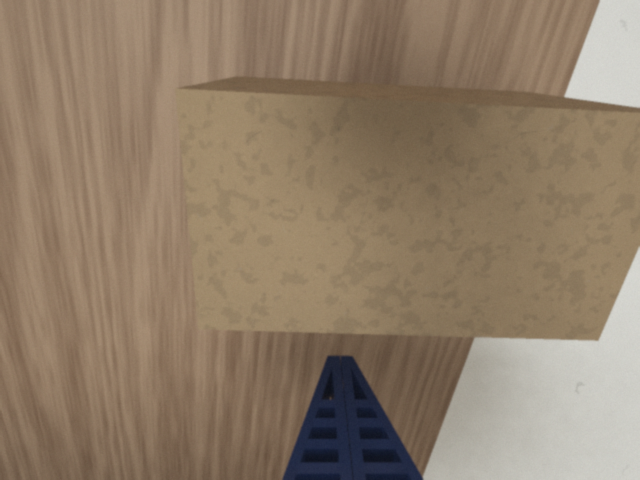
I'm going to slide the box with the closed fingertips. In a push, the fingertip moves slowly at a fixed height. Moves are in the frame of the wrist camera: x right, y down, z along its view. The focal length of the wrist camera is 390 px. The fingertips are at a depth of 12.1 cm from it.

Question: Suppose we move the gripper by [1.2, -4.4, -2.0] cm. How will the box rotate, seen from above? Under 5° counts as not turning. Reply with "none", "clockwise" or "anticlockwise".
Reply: none
